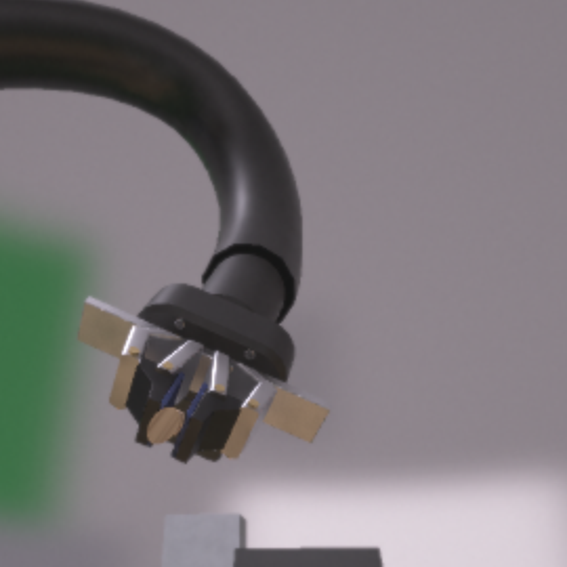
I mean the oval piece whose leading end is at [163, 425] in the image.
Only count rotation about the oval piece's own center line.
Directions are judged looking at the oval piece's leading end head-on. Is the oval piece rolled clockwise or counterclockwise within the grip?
clockwise
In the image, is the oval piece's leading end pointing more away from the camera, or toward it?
toward
